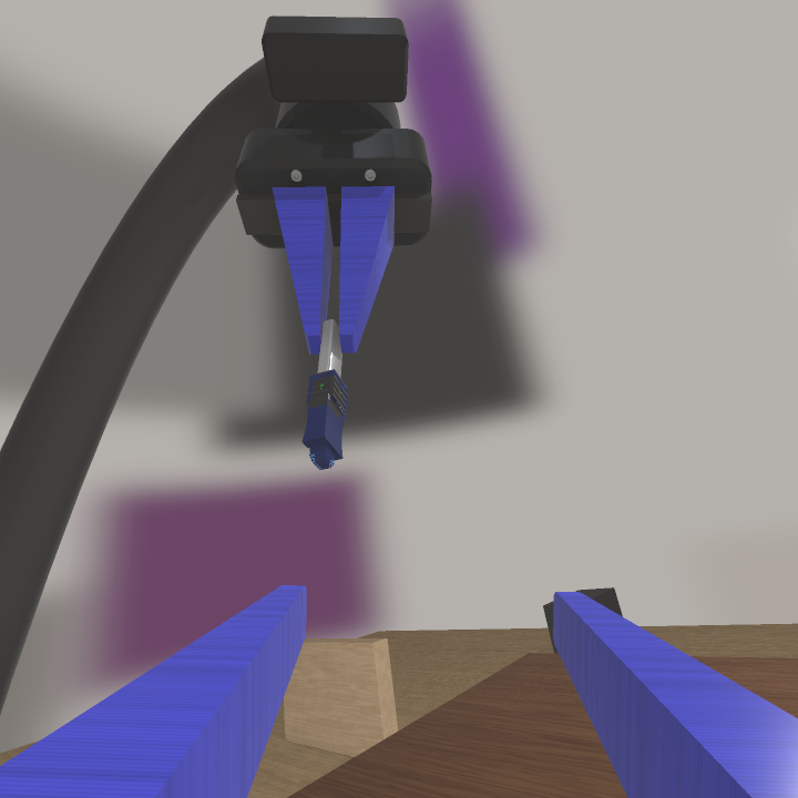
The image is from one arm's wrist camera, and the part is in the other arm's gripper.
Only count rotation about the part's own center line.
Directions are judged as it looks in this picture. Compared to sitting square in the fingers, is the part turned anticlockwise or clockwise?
Anticlockwise
